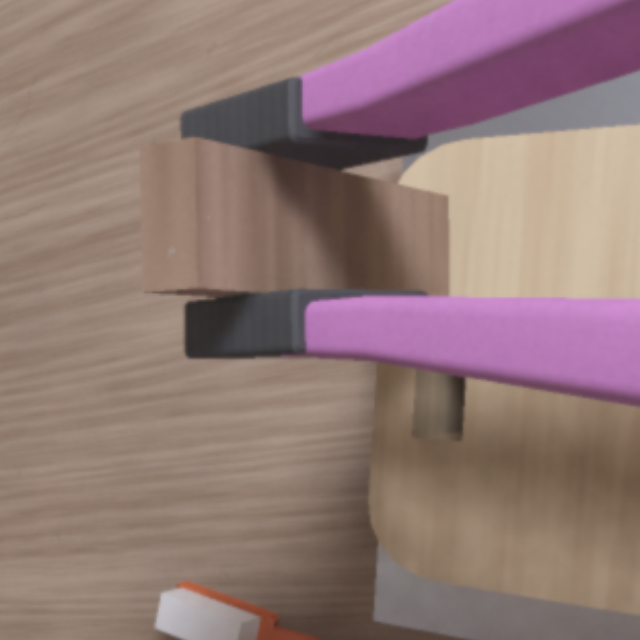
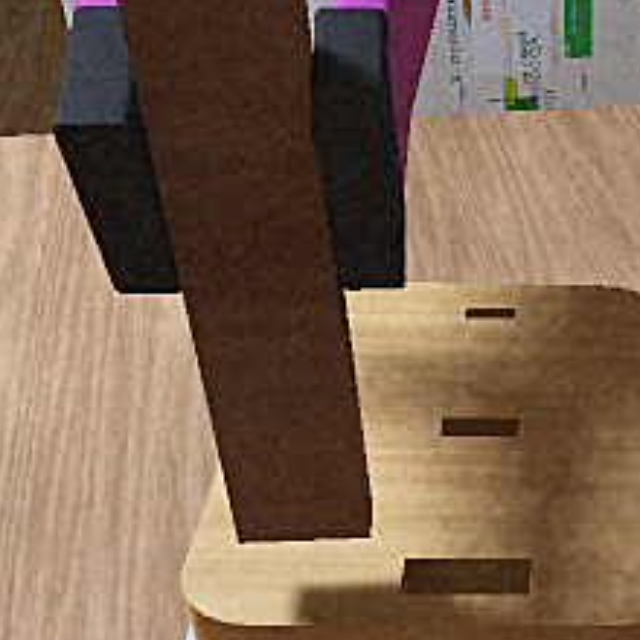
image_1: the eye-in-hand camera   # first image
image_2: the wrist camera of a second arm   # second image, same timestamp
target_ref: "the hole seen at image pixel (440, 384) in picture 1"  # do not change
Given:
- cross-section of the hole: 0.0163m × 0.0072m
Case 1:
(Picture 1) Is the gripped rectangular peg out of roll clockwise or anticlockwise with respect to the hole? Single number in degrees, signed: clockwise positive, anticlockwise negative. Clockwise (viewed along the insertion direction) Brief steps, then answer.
Across its tip, its midline runs from (424, 198) to (426, 308)
Matched to the hole, that would run from (428, 198) to (421, 308)
So it's rolled about 4° anticlockwise
=> -4
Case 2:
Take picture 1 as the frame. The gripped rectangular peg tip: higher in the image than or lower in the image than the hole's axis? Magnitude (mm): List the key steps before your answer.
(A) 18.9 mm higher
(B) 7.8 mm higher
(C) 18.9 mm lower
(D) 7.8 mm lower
Tip at (425, 253), hole at (440, 384)
Gap along the axis ≈ 8.3 mm
Pushed straight in, it lands at (448, 256)
Its miss has a component of 128.3 px toward the top of the picture
Scale that way ≈ 6.8 px/mm
Offset = 128.3 / 6.8 = 18.9 mm
=> A
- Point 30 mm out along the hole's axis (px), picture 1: (350, 388)
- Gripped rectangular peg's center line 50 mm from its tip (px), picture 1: (250, 228)
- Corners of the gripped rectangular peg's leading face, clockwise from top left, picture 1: (401, 201), (448, 195), (450, 306), (402, 309)
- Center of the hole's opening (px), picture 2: (466, 576)
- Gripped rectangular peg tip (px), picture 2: (307, 524)
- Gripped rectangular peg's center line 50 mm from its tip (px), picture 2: (233, 105)
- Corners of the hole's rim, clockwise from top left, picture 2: (404, 558), (530, 559), (529, 594), (399, 594)
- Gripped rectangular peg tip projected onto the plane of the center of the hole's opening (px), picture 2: (316, 576)
